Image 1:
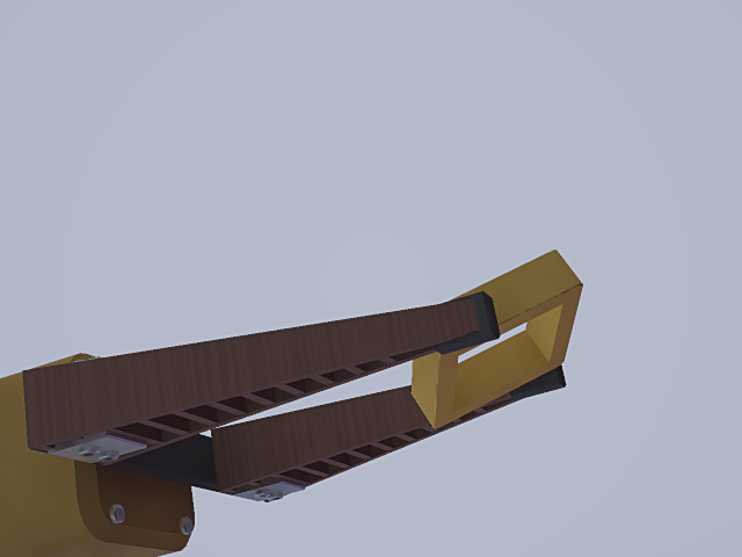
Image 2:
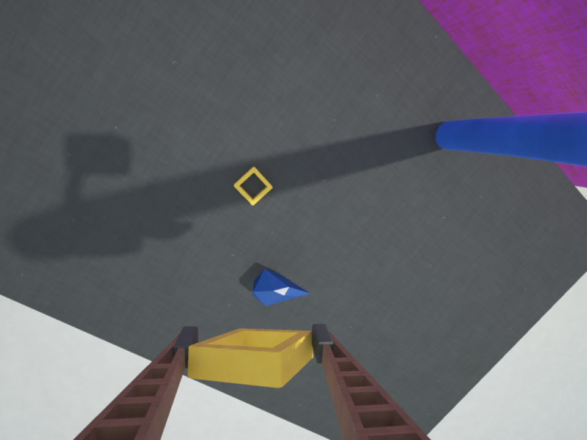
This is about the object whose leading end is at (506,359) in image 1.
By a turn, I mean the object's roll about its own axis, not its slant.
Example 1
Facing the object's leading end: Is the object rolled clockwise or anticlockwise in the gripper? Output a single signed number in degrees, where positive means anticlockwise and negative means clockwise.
-27

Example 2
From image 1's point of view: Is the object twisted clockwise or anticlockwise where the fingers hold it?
clockwise

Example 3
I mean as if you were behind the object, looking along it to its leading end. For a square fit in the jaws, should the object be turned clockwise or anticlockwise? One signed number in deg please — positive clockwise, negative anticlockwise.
+27
